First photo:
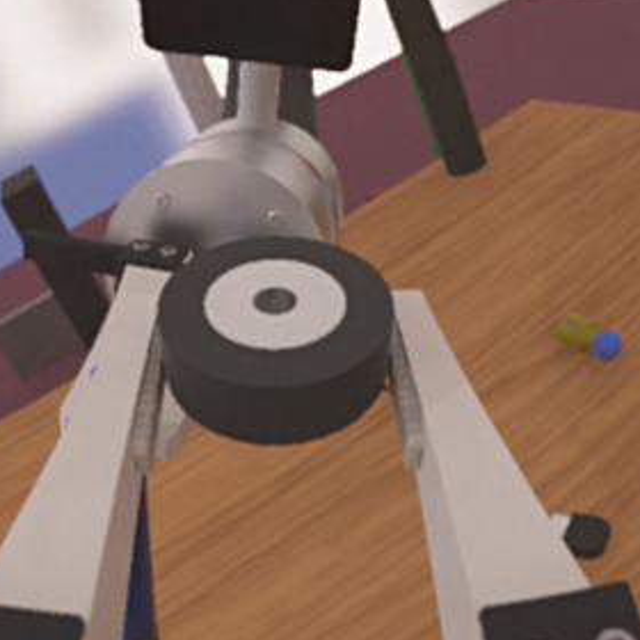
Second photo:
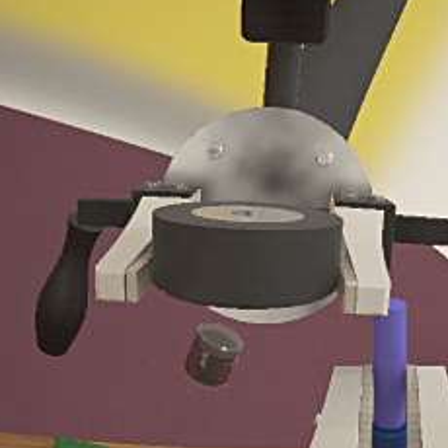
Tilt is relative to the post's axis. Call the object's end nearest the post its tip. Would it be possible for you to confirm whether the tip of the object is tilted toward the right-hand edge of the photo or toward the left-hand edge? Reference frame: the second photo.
It is tilted toward the left-hand edge.
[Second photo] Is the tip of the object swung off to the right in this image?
No.
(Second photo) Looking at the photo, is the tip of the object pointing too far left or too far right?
It's pointing too far left.
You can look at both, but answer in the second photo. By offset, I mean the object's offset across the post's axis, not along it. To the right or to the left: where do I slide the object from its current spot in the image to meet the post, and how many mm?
To the right, 27.5 mm
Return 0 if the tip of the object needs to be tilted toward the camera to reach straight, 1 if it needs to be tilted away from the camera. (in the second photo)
1
